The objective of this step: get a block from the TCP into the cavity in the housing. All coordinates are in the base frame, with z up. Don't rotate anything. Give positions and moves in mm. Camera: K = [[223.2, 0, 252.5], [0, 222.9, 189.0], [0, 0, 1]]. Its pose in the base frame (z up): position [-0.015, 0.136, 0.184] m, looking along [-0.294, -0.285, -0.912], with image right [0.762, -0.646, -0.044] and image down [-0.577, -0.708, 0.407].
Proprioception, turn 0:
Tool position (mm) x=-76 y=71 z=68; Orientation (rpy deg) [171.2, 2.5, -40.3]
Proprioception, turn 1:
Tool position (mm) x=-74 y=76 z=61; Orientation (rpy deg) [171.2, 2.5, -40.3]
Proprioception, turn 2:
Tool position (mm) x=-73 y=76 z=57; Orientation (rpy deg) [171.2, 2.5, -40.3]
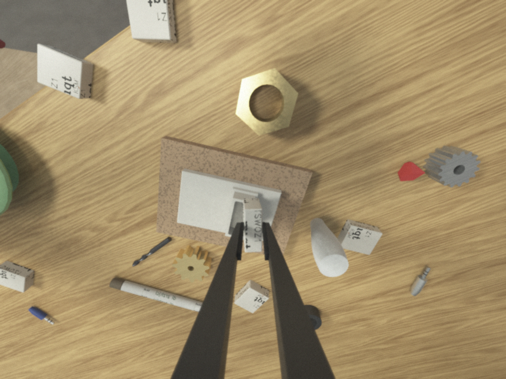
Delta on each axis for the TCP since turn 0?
x=3 y=5 z=-11

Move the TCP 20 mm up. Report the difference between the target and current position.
x=0 y=0 z=20

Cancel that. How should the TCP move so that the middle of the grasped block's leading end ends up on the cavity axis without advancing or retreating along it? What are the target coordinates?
x=-84 y=78 z=57
